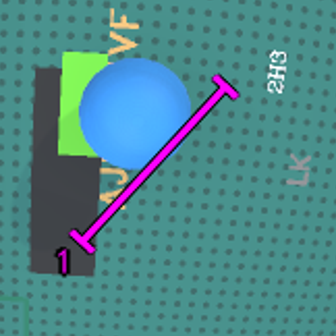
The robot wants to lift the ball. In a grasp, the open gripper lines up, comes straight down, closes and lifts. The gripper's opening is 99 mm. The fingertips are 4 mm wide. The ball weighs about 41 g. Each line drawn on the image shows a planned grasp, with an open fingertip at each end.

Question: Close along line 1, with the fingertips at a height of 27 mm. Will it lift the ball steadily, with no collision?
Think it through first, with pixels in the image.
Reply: Open fingertips: (82, 241) and (225, 86)
Way in: clear.
The fingers overlap it by 14 mm from their tips.
They only catch its edge, so the first finger pushes it aside.
Answer: No.
